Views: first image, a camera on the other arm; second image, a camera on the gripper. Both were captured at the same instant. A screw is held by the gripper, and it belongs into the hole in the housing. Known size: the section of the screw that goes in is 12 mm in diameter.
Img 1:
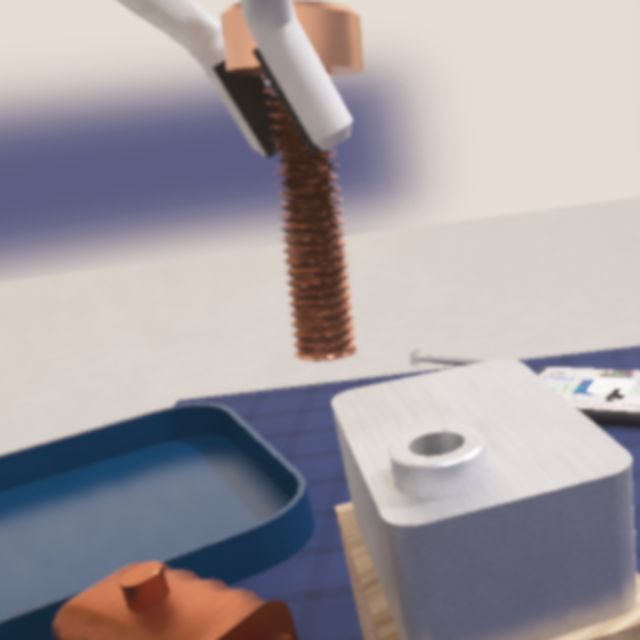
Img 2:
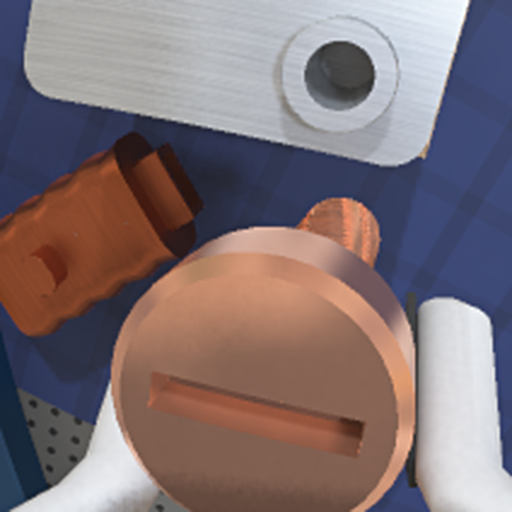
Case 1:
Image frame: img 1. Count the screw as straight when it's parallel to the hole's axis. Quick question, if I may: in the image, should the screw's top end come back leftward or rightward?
It should come back 5.1° leftward.
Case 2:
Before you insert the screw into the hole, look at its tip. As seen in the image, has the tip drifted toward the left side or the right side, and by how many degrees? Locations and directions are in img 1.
The left side, 5.1 degrees
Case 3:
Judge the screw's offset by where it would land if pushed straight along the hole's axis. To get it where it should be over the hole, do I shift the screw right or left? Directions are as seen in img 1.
right
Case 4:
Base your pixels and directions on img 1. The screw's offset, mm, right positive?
-19 mm
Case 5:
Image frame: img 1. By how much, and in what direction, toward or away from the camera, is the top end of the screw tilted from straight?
4.9° away from the camera
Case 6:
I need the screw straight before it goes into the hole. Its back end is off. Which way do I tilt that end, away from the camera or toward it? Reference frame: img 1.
Toward the camera.
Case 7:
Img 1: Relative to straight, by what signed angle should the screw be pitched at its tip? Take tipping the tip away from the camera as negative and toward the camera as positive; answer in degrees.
-4.9°
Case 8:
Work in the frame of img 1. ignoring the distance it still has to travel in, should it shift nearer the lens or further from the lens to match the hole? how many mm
further from the lens, 9 mm
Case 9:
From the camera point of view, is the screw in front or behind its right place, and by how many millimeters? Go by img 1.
In front, 9 mm
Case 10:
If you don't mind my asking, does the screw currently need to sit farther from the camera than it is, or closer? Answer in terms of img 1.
farther
